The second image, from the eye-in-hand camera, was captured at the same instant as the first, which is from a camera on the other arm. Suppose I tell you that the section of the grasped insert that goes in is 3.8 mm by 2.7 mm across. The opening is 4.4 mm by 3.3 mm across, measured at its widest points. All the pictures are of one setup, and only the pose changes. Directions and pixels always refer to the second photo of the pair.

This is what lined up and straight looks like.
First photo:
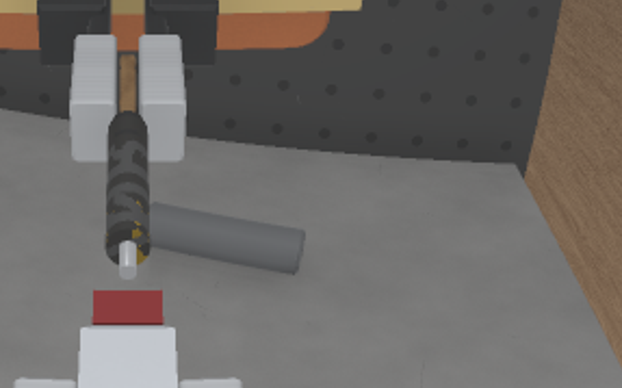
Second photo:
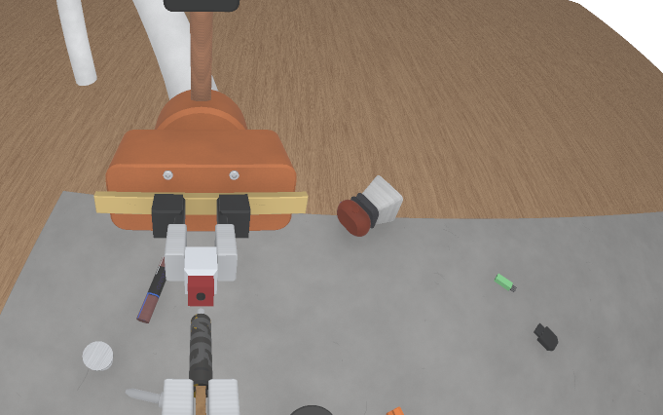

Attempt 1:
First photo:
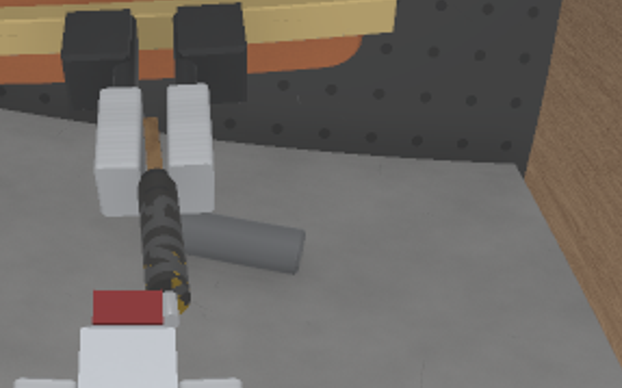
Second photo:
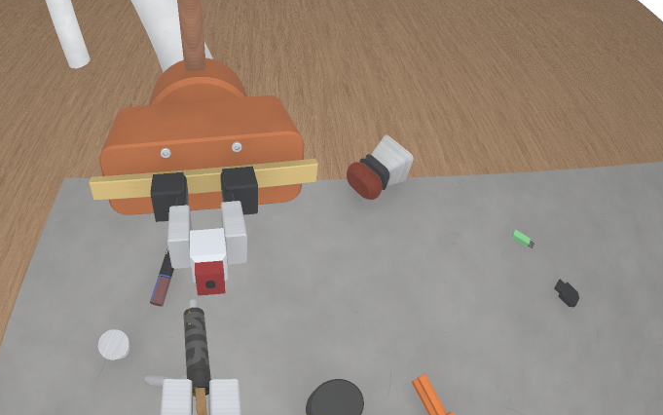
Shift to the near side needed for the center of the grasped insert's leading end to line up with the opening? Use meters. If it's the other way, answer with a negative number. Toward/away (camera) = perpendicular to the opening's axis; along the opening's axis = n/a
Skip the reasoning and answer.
0.007

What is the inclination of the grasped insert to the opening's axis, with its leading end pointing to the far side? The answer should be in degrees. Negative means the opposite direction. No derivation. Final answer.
-6
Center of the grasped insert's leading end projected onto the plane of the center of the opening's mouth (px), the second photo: (192, 297)
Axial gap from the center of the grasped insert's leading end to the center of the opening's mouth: 0.002 m
